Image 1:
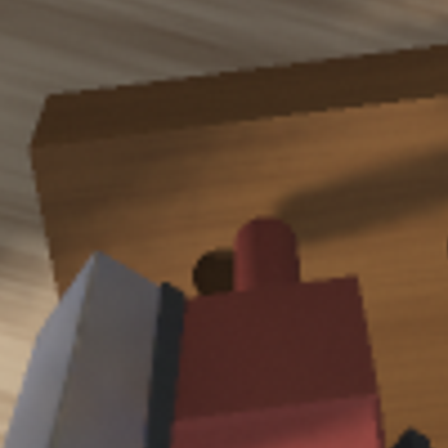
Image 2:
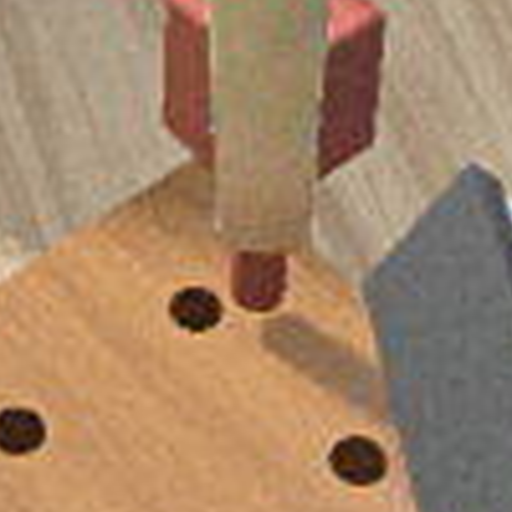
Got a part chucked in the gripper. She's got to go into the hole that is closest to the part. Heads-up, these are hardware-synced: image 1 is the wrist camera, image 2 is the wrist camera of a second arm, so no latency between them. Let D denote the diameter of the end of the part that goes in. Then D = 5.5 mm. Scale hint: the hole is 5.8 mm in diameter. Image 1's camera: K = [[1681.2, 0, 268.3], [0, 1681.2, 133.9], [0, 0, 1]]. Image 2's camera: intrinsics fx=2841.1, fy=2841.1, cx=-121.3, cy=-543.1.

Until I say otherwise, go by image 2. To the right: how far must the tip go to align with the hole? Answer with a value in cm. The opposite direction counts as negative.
-0.6
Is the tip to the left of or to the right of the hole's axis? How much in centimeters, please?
right, 0.6 cm
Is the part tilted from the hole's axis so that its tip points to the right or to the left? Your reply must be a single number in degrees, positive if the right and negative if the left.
-1
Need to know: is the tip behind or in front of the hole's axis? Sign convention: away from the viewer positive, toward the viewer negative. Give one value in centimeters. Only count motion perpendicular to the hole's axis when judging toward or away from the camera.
0.0
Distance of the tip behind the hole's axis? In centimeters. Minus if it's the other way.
0.0
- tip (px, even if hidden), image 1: (265, 242)
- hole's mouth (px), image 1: (224, 277)
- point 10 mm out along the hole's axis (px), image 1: (221, 329)
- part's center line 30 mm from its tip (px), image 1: (277, 417)
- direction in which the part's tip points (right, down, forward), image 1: [-0.03, -0.35, 0.94]
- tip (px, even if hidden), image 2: (257, 294)
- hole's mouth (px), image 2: (196, 309)
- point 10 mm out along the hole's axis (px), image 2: (196, 242)
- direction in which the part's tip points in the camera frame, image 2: [0.03, 0.82, 0.57]
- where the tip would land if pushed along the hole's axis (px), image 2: (256, 314)
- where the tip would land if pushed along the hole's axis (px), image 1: (265, 228)
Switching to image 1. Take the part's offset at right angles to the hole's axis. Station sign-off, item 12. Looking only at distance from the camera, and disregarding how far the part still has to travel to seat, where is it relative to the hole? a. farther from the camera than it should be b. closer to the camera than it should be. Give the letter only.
b
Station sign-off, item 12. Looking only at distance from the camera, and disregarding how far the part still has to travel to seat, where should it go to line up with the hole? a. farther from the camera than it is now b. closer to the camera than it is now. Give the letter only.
a
